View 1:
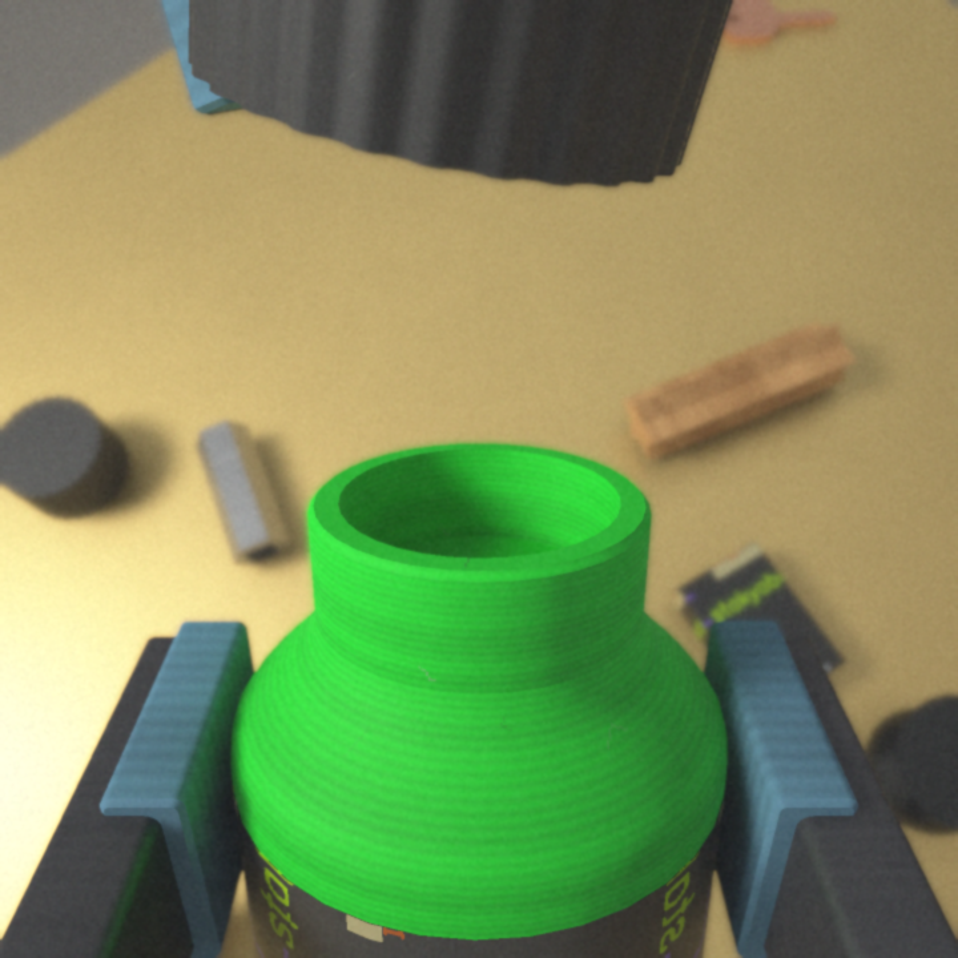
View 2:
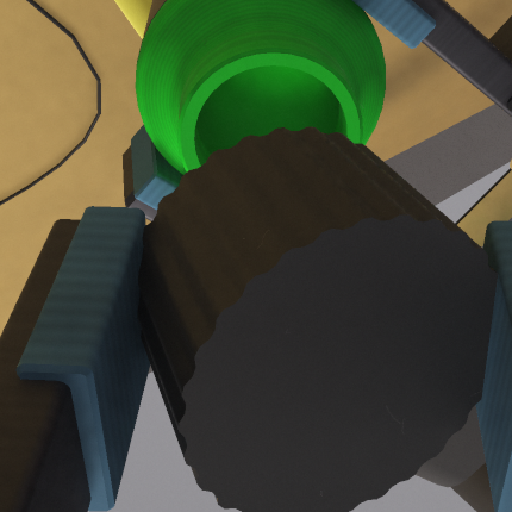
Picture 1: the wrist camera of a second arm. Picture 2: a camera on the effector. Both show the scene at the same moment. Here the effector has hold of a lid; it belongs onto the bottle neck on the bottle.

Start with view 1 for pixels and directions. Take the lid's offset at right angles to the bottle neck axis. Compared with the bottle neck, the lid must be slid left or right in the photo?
Right
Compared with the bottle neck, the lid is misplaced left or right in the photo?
Left
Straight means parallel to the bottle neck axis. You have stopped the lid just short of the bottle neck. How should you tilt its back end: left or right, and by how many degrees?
Left, 11°
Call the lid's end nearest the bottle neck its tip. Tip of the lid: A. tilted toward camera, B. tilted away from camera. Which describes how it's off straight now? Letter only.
B
